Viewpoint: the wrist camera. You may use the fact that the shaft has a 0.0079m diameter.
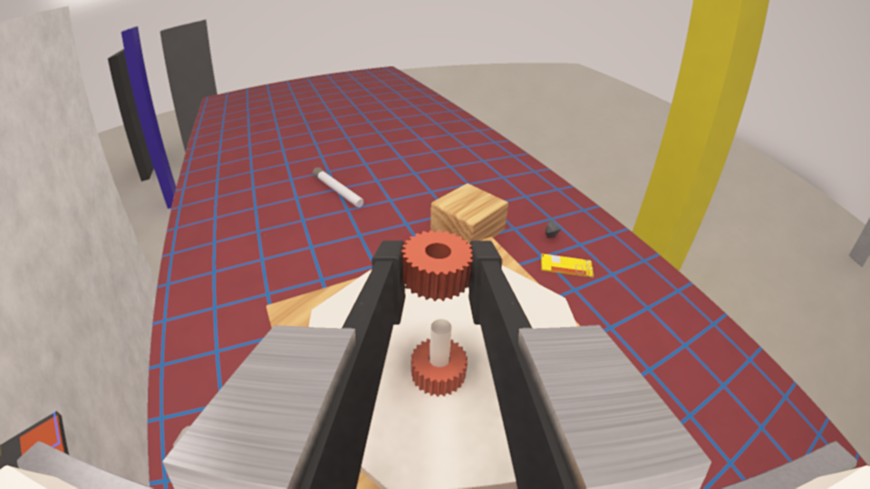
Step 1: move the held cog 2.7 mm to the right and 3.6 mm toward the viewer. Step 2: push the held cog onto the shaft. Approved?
Yes. It's already straight, so go ahead.
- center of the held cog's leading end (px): (436, 277)
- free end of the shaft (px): (441, 326)
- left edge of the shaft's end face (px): (430, 326)
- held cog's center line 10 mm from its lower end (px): (437, 254)
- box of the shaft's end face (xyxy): [430, 318, 451, 334]
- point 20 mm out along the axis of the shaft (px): (443, 288)
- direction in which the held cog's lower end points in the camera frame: [-0.06, 0.80, 0.59]
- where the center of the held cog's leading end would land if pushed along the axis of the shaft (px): (434, 319)
